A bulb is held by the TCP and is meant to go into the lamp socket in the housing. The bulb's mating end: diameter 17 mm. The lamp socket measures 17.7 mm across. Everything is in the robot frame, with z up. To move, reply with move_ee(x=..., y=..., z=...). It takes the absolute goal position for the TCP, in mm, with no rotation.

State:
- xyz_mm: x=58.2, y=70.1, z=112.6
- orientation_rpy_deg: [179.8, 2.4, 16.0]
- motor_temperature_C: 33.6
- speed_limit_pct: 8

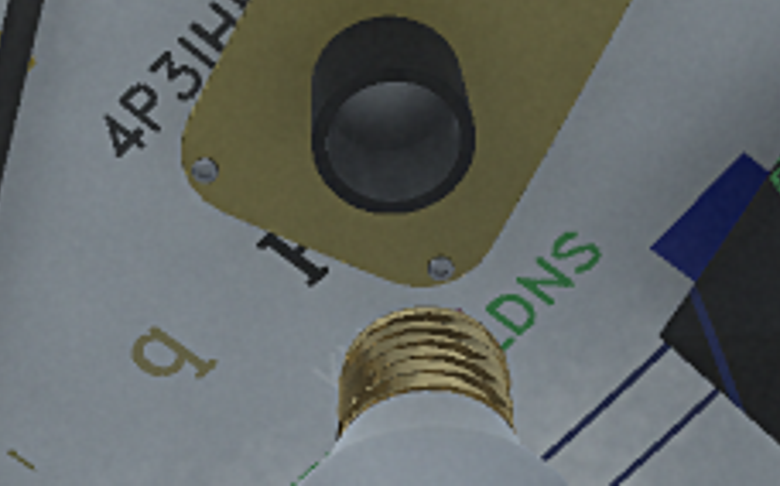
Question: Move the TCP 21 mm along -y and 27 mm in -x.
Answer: move_ee(x=31.2, y=49.1, z=112.6)
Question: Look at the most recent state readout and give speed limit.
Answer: 8%
